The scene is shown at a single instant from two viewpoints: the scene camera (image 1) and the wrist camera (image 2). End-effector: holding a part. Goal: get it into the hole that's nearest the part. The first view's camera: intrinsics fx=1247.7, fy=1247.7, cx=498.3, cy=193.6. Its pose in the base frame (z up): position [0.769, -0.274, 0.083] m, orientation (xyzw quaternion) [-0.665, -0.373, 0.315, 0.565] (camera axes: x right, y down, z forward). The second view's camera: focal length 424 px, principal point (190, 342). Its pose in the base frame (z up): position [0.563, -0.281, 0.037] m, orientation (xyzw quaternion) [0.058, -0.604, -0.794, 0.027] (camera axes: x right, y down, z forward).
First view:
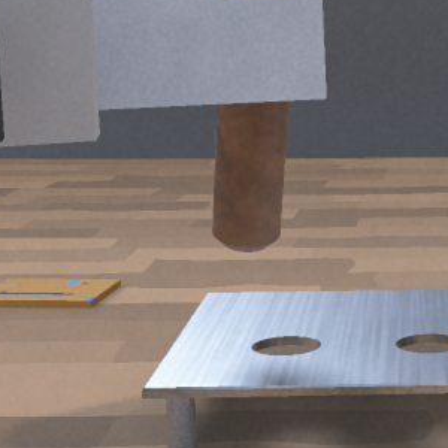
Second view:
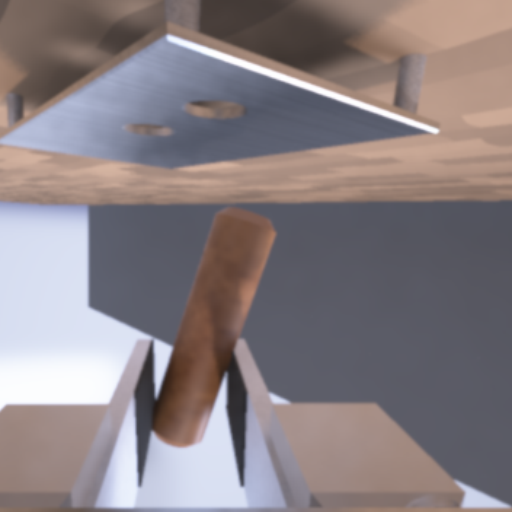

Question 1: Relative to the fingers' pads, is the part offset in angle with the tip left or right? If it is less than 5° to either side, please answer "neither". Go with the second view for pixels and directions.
Right

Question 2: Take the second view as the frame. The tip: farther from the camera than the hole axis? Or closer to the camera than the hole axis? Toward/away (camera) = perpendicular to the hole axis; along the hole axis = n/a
Closer

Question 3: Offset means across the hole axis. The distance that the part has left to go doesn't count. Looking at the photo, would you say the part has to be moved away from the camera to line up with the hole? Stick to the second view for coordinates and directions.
Yes

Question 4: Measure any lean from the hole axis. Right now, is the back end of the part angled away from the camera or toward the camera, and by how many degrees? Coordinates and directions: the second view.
Toward the camera, 4 degrees

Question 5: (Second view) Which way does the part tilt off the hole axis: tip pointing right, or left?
Right

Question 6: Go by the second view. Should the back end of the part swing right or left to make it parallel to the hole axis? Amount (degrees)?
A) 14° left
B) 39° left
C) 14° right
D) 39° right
C
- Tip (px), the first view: (246, 241)
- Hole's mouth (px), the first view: (286, 345)
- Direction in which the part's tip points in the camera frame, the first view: [-0.12, 0.92, 0.38]
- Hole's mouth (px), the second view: (215, 110)
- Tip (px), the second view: (249, 214)
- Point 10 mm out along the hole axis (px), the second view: (211, 163)
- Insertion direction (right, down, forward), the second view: [0.06, -0.96, -0.26]
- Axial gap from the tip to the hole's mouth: 19.6 mm
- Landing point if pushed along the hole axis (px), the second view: (258, 107)
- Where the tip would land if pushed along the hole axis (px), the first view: (249, 339)

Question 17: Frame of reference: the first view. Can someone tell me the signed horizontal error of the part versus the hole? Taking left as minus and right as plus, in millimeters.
-7.1 mm
